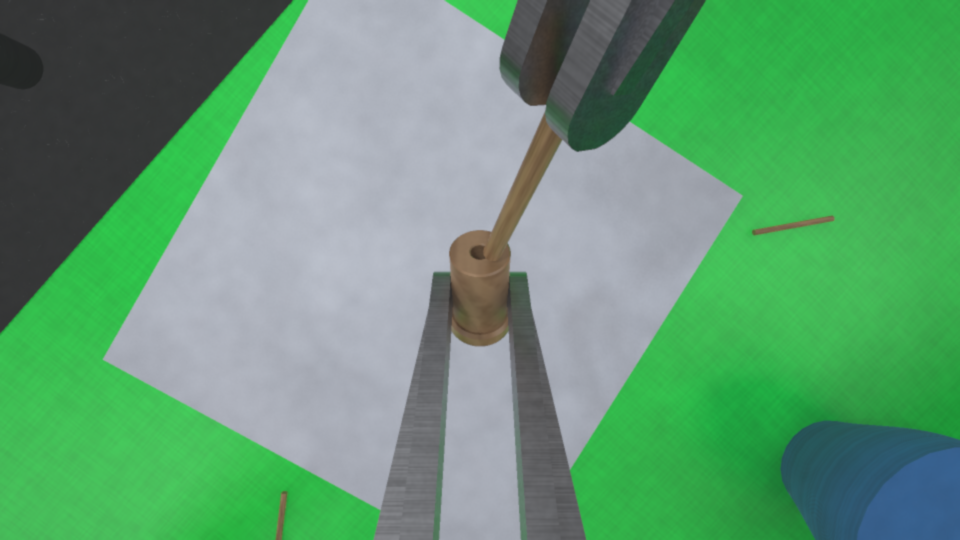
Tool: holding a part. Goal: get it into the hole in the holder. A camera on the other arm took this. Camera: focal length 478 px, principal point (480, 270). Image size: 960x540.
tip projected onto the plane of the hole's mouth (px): (492, 259)
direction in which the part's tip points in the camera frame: [-0.19, 0.40, 0.90]
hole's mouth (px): (480, 251)
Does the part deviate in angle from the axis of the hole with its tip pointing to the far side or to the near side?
far side
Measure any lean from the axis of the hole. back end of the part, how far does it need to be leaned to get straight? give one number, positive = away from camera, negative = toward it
+14°
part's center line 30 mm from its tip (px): (530, 174)
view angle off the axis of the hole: 41°
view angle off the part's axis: 28°
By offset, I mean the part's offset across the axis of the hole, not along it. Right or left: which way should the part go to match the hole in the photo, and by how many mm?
Left, 2.7 mm
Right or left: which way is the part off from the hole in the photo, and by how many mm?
Right, 2.7 mm
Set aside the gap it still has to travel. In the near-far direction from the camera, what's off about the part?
It's too near the camera.
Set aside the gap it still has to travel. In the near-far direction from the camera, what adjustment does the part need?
Move it farther from the camera.
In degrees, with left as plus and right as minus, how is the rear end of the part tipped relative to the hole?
-11°
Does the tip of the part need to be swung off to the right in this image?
Yes.
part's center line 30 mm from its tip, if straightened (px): (495, 138)
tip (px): (492, 252)
